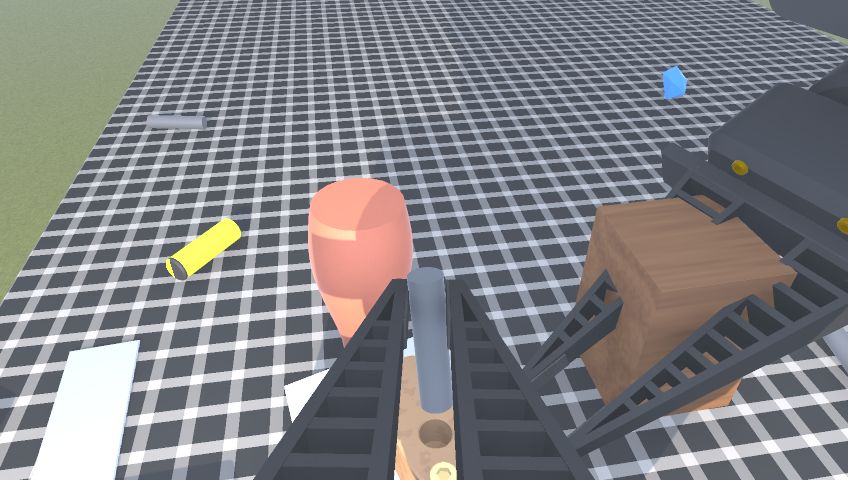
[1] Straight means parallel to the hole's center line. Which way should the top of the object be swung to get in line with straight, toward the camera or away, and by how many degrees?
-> Toward the camera, 14°
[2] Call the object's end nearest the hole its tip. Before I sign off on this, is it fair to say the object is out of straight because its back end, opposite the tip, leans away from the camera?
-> Yes
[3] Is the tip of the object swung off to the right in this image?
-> Yes.
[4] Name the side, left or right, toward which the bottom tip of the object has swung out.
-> right
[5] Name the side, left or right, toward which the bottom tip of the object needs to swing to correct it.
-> left
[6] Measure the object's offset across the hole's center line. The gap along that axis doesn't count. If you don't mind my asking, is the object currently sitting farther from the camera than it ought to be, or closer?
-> farther
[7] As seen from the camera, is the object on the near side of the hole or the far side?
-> far
